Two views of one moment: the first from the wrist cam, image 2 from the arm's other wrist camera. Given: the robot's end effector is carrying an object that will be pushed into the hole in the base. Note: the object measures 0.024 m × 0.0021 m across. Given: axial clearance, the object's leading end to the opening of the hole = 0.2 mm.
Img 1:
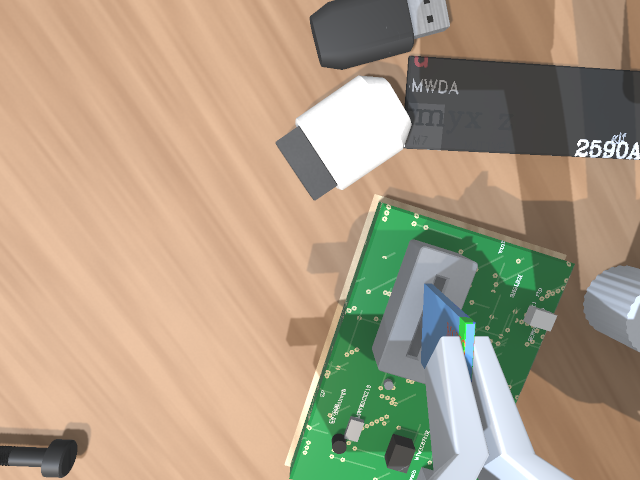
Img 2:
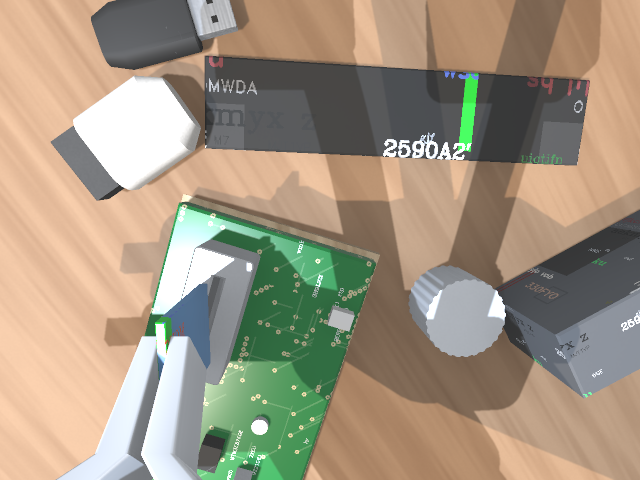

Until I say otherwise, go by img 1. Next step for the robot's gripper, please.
Twist the object 17° clockwise, as seen from its back end. Shift the object 1.5 mm toward the top of the picture. Then push it straight in.
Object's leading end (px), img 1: x=425, y=323
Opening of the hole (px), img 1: x=427, y=318
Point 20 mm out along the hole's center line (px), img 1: x=450, y=346
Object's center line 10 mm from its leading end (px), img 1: x=436, y=336
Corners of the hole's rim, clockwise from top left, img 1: x=437, y=276, x=447, y=279, x=417, y=358, x=408, y=355
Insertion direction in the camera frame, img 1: [0.00, -0.16, 0.99]
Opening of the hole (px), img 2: x=206, y=318
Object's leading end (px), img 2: x=205, y=323
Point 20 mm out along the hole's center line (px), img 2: x=184, y=346
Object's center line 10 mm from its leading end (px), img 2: x=195, y=336
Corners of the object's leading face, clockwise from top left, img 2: x=200, y=283, x=207, y=283, x=210, y=362, x=203, y=362
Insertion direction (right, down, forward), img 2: [0.00, -0.16, 0.99]
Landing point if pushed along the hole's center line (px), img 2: x=205, y=323
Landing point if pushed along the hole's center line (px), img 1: x=425, y=323
